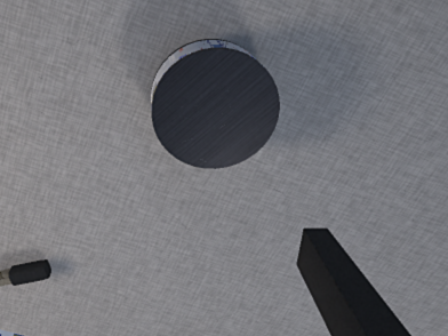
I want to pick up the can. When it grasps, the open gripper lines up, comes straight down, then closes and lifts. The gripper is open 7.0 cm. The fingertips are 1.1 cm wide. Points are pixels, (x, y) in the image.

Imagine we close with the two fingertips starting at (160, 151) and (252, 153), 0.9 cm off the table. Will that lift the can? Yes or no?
No
